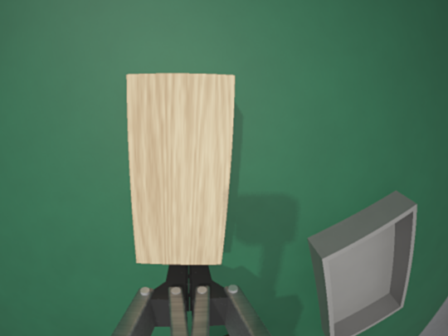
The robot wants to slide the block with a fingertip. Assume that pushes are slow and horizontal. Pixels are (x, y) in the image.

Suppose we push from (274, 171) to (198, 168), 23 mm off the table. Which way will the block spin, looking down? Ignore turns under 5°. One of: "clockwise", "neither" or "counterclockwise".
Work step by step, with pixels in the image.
In the image, it goes mostly left.
The center of mass is at (180, 166).
The push's line passes through the center of mass.
Pushing left, through the center of mass, slides it with almost no turn.
Answer: neither
